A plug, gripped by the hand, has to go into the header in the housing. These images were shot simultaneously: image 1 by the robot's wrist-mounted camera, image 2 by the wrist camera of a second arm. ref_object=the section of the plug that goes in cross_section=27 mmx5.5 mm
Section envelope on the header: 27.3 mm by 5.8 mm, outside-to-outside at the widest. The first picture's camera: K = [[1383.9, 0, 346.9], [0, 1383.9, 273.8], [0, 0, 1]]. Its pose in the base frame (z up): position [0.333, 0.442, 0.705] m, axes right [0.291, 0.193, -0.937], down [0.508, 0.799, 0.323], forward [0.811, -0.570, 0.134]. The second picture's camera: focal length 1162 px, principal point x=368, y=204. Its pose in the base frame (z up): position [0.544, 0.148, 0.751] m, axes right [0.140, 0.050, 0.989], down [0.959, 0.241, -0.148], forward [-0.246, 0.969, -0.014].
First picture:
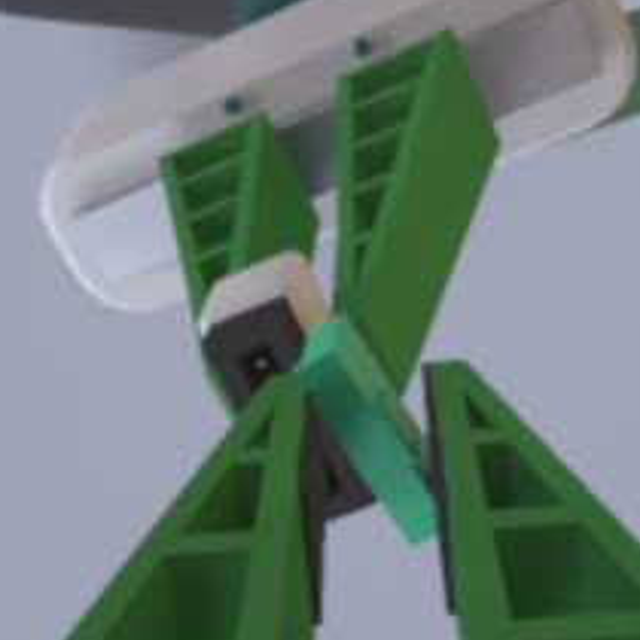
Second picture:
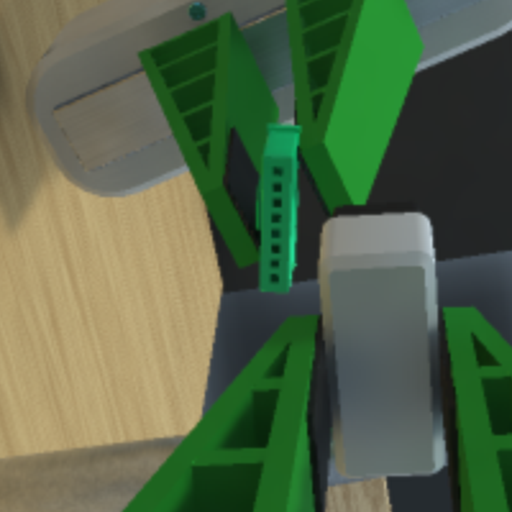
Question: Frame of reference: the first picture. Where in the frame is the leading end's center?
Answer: x=378, y=399

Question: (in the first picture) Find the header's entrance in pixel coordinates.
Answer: x=290, y=426

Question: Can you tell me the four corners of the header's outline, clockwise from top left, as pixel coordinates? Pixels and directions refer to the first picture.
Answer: x=233, y=357, x=268, y=343, x=345, y=492, x=311, y=505

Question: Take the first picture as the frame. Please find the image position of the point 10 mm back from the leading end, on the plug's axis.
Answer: x=375, y=434

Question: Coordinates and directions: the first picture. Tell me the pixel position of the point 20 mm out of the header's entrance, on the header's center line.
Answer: x=275, y=491

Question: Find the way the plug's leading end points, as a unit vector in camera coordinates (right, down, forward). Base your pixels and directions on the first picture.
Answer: [0.06, -0.35, 0.93]

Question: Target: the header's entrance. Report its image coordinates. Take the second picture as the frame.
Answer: x=382, y=300

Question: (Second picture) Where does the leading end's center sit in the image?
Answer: x=276, y=226

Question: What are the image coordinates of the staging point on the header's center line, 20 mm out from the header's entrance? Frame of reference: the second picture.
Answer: x=381, y=249

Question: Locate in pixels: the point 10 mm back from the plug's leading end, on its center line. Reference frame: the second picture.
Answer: x=280, y=204

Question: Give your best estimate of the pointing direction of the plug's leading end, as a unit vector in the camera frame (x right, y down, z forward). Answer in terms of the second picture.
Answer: [-0.01, 0.38, -0.92]

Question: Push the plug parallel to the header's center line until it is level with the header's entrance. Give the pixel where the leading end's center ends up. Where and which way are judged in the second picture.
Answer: x=267, y=271

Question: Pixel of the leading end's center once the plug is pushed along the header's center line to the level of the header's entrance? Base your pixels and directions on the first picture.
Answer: x=383, y=345

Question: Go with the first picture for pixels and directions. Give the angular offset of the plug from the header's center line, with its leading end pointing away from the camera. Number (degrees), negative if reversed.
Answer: 0

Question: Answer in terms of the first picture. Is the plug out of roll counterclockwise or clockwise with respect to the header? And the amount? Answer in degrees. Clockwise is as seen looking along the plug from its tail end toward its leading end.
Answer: counterclockwise, 7 degrees

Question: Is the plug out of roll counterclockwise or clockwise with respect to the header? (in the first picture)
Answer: counterclockwise

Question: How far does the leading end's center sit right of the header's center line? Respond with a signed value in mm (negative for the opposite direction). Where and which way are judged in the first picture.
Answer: 11.9

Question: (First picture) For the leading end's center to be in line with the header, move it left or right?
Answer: left

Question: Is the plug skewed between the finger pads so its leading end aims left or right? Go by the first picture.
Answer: right

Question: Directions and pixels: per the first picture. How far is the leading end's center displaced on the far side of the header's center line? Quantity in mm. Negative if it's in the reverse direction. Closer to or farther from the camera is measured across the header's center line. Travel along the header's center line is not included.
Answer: -15.7

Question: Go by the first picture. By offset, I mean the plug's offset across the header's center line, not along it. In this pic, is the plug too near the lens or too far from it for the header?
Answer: Too near

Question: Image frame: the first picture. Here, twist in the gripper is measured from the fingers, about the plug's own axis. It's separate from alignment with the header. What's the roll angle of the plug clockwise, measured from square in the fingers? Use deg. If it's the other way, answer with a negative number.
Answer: -27

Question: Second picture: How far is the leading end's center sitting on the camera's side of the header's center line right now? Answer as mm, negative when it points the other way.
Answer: 3.7

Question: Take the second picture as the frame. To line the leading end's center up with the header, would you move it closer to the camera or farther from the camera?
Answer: farther

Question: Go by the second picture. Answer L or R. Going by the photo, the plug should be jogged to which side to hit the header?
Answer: R

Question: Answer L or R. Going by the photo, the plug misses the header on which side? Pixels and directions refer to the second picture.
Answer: L
